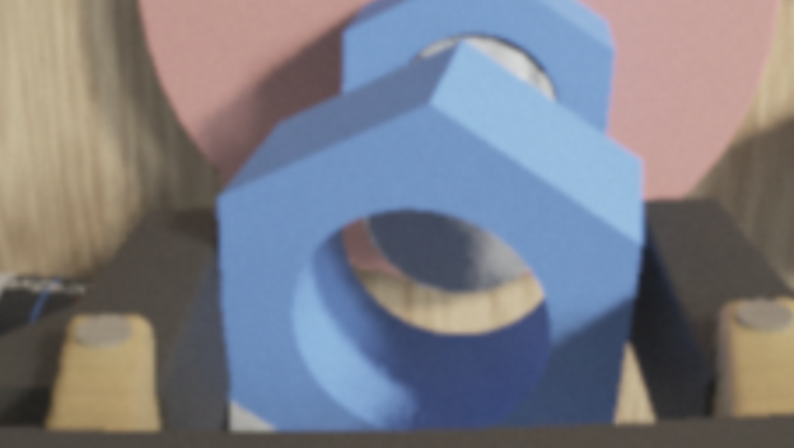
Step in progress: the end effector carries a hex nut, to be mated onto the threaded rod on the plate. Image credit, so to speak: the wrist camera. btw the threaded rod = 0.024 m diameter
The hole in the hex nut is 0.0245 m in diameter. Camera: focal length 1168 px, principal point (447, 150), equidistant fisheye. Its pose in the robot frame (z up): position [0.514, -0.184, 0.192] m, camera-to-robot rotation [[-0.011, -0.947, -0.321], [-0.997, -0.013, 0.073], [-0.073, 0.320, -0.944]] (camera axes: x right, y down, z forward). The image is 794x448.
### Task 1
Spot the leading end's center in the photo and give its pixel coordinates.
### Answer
(452, 235)
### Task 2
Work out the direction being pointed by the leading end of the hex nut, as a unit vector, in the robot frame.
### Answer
[0.05, -0.08, -1.00]
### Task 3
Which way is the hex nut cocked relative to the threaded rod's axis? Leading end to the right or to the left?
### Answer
Right
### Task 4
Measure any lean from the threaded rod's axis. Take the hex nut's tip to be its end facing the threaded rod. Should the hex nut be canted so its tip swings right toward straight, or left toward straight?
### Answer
Left
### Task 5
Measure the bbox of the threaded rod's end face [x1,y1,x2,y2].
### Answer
[366, 116, 553, 291]
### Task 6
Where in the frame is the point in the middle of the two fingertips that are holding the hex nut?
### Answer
(433, 275)
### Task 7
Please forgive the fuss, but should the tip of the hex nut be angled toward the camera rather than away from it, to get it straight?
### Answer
No
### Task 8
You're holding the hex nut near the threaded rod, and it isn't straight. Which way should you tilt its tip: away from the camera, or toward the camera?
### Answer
away
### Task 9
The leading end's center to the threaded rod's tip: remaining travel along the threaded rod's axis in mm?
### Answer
9 mm
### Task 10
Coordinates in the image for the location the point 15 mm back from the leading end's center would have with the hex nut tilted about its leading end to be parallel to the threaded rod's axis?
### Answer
(441, 295)
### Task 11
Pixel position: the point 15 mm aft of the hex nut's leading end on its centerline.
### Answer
(429, 301)
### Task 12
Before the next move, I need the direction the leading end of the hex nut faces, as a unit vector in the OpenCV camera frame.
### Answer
[0.15, -0.36, 0.92]
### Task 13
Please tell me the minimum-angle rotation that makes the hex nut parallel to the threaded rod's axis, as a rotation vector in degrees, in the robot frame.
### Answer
[5, 3, 0]
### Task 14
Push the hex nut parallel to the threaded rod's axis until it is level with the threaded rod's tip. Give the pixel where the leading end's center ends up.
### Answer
(457, 206)
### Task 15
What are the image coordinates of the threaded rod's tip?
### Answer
(459, 206)
